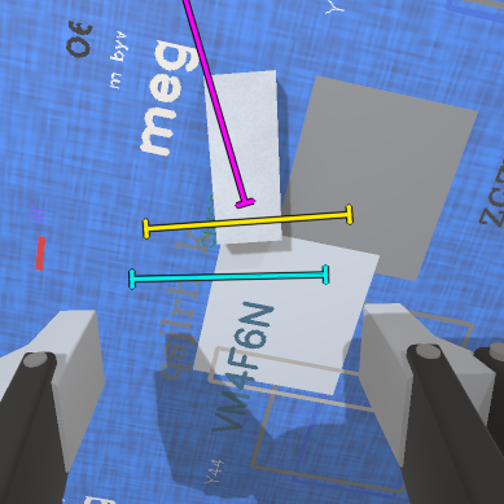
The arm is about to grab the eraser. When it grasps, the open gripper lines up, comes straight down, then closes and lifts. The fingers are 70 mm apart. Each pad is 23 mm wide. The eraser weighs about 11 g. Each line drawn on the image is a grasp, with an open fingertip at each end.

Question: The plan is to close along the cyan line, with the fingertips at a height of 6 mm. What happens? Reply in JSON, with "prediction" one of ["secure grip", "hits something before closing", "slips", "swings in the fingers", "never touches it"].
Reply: {"prediction": "never touches it"}
